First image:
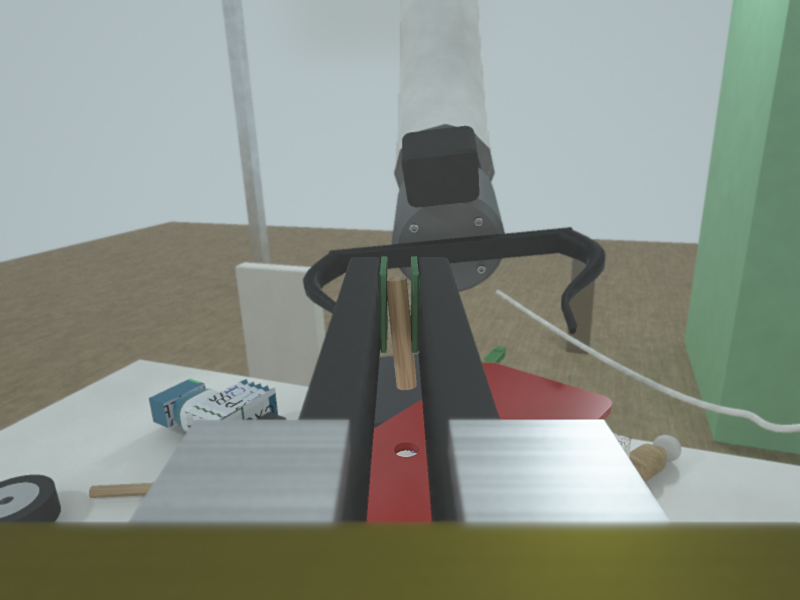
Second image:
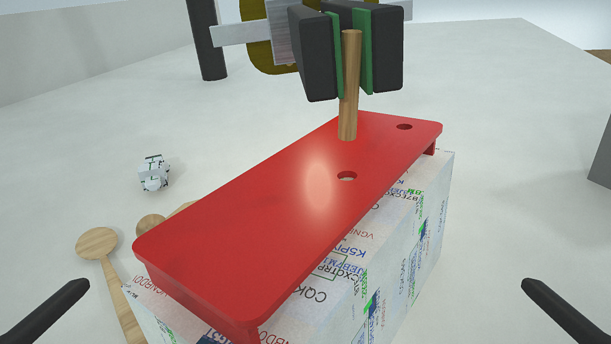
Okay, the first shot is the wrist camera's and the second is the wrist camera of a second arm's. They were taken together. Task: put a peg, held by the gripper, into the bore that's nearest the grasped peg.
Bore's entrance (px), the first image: (406, 449)
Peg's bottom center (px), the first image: (406, 385)
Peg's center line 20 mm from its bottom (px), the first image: (400, 325)
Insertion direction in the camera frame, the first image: [0.03, 0.95, 0.31]
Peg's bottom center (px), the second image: (347, 137)
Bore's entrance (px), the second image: (347, 175)
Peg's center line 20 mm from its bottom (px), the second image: (349, 80)
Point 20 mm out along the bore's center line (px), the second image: (345, 127)
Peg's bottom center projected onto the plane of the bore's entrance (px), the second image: (348, 183)
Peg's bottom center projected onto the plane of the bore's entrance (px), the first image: (408, 438)
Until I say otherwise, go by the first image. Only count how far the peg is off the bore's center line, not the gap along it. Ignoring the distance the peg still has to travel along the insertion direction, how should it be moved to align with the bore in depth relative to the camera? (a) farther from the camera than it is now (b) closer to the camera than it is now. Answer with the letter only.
b
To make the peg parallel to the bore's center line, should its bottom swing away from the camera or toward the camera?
Away
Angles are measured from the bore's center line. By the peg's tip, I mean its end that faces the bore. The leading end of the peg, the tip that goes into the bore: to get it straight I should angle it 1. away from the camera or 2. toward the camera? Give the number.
1
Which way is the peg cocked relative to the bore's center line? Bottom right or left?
Right
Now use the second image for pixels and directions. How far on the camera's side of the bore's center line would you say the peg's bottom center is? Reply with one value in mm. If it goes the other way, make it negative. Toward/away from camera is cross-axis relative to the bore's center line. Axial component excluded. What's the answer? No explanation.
6
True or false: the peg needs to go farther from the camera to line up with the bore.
True
